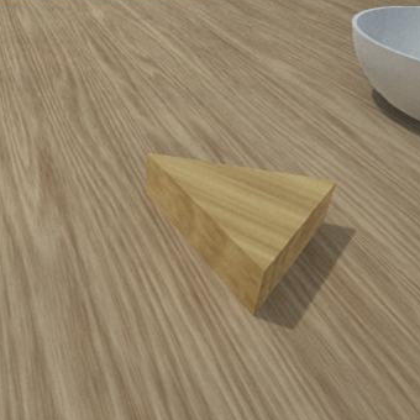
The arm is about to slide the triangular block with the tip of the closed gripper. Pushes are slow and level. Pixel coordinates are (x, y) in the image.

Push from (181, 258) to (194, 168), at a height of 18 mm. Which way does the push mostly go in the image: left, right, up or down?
up

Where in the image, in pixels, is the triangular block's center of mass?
(241, 216)

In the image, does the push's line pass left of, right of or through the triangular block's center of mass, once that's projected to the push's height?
Left of it

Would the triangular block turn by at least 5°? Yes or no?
Yes
